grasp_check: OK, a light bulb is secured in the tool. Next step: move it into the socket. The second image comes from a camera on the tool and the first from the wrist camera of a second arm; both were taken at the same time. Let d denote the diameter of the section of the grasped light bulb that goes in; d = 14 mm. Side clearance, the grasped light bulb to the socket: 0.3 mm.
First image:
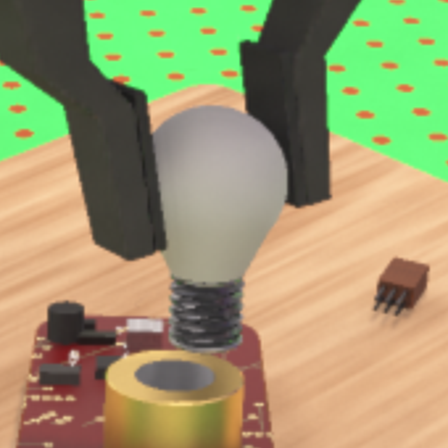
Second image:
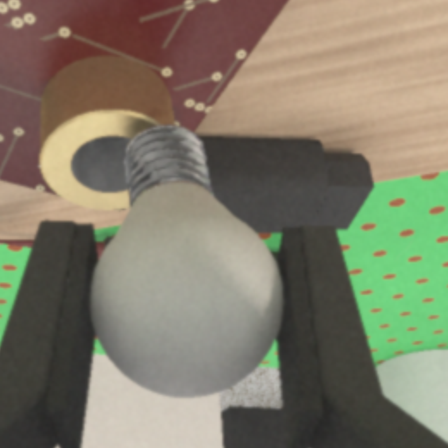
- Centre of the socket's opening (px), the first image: (174, 375)
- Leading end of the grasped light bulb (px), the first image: (205, 341)
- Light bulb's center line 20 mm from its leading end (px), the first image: (208, 238)
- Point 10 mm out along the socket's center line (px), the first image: (176, 324)
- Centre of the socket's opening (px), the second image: (111, 165)
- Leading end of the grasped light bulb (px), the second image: (163, 153)
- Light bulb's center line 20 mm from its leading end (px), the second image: (177, 242)
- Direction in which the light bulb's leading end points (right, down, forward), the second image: [-0.14, -0.78, 0.60]
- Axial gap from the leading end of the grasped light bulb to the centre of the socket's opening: 3 mm
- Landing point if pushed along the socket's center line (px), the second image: (161, 140)
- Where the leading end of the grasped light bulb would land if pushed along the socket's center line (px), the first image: (204, 357)

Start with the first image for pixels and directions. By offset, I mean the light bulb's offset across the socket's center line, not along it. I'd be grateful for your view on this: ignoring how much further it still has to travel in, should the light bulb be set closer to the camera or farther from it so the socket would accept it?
closer

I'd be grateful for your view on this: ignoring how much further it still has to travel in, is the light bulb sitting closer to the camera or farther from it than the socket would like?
farther

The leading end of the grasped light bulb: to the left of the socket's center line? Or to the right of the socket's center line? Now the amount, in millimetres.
5 mm right
